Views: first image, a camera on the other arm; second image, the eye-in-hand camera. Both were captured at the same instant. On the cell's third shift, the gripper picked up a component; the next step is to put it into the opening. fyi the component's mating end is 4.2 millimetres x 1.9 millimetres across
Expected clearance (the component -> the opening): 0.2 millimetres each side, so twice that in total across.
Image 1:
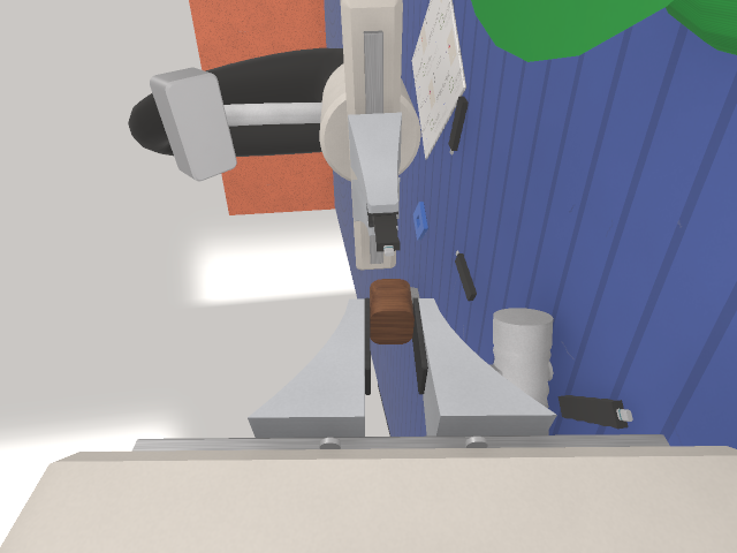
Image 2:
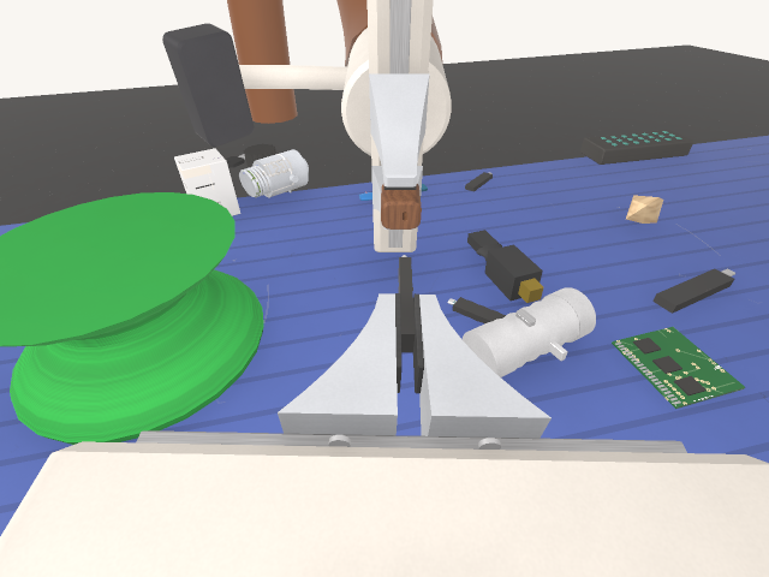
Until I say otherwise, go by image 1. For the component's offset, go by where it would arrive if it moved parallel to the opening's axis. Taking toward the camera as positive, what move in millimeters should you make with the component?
-1 mm

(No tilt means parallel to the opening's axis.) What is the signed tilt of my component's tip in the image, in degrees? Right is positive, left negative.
3°

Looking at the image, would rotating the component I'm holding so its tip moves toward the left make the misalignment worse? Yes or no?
No

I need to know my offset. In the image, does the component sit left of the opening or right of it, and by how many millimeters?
Right of it, 2 mm

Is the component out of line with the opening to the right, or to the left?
right
